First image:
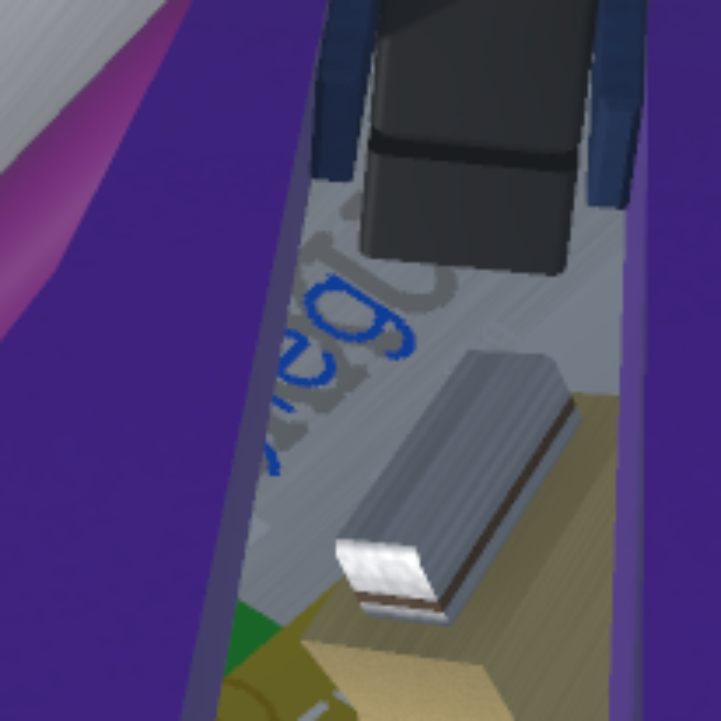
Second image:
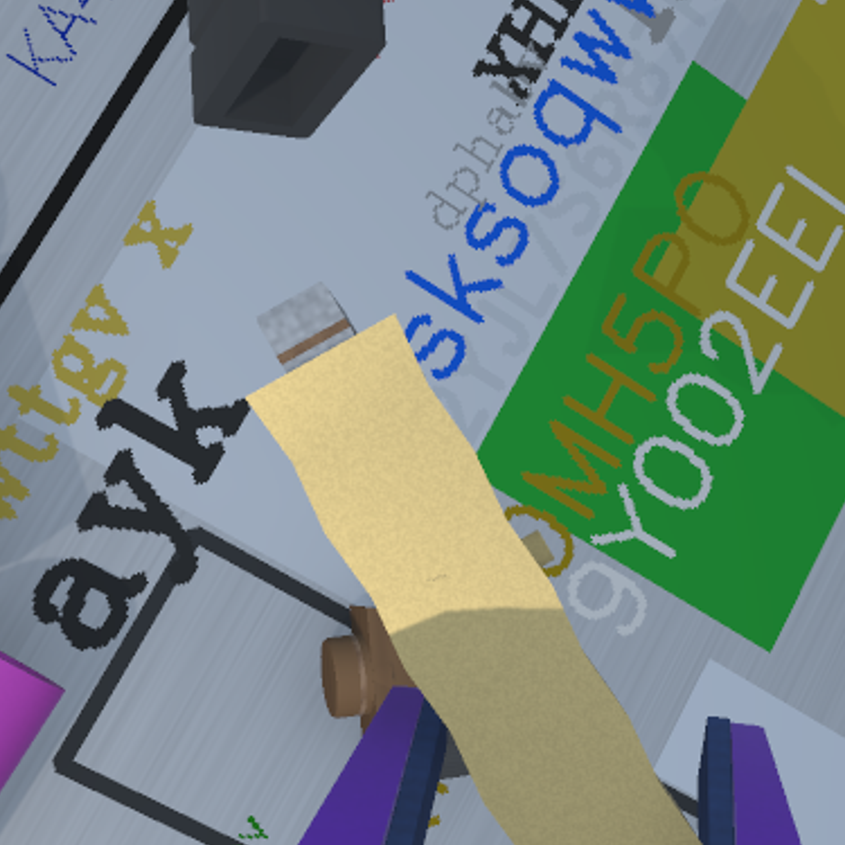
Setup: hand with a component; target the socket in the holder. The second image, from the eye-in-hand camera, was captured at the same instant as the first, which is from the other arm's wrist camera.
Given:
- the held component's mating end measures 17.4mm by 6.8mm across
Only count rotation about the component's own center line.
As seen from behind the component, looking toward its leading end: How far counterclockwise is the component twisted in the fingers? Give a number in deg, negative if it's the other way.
-5.2
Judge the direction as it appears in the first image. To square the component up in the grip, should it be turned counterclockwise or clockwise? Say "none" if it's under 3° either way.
clockwise
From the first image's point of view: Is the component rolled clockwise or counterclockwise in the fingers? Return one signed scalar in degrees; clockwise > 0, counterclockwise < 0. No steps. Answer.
-5.2
